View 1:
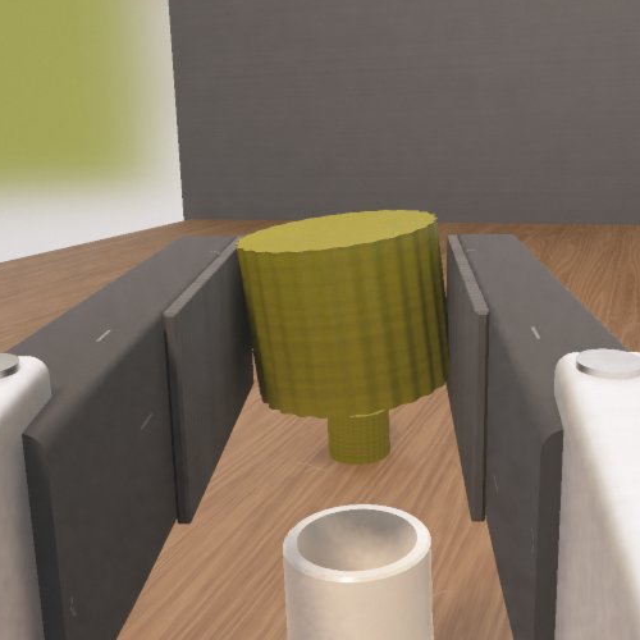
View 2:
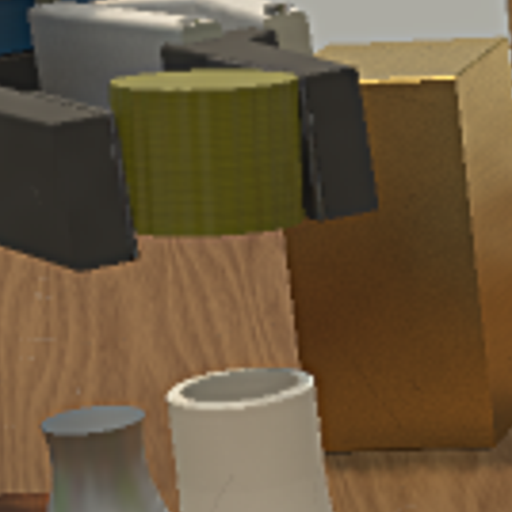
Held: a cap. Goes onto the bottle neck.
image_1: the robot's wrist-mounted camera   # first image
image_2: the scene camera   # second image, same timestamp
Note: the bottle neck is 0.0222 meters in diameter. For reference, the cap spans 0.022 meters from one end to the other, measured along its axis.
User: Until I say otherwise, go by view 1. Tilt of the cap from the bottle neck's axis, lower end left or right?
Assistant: Right

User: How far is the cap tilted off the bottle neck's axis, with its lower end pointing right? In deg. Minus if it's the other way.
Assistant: 6

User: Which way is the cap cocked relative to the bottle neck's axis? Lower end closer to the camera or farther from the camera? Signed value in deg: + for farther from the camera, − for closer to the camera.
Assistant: 2

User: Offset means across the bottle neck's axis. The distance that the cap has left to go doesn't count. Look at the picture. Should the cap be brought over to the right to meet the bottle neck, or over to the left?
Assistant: left

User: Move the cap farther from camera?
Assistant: Yes

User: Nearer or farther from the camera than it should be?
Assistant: nearer
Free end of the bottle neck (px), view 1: (357, 537)
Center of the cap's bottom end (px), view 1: (357, 377)
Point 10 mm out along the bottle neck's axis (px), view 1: (354, 475)
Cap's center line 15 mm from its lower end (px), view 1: (343, 276)
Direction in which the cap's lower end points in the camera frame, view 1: [0.12, 0.97, 0.21]
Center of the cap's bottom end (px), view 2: (210, 223)
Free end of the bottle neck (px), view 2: (240, 385)
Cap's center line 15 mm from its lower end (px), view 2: (205, 124)
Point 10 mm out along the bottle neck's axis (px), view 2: (232, 322)
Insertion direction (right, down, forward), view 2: [0.07, 0.95, 0.29]
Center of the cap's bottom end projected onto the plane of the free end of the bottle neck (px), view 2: (230, 385)
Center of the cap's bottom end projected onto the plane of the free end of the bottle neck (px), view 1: (363, 542)

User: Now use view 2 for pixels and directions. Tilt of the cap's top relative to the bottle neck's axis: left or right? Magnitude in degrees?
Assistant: 4 degrees right

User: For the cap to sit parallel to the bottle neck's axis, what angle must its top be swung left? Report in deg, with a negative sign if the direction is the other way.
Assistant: 4
